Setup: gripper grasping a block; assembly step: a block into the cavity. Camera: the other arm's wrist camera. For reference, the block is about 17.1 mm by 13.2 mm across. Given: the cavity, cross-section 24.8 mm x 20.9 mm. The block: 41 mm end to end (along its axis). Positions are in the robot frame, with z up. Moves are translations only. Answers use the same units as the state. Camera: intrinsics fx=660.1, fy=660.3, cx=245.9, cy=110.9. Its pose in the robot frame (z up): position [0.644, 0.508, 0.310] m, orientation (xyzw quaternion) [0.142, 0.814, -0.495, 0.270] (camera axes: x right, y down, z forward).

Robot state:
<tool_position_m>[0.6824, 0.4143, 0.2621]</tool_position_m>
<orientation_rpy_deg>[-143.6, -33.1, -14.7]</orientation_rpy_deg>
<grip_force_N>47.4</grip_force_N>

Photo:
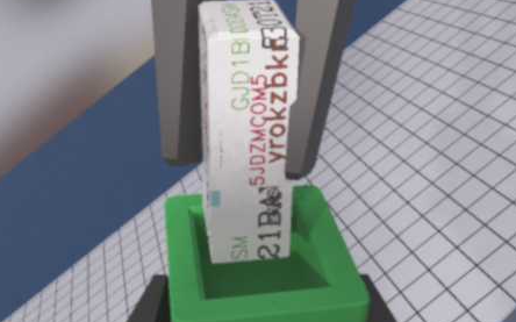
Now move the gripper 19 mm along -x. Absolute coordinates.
[0.6634, 0.4143, 0.2621]
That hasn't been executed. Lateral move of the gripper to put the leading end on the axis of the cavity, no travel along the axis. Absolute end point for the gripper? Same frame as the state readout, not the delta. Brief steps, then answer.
Now at [0.6824, 0.4143, 0.2621]
Move by [-0.0019, 0.0014, -0.0013]
x: 0.6824 - 0.0019 = 0.6805
y: 0.4143 + 0.0014 = 0.4157
z: 0.2621 - 0.0013 = 0.2608
So: [0.6805, 0.4157, 0.2608]
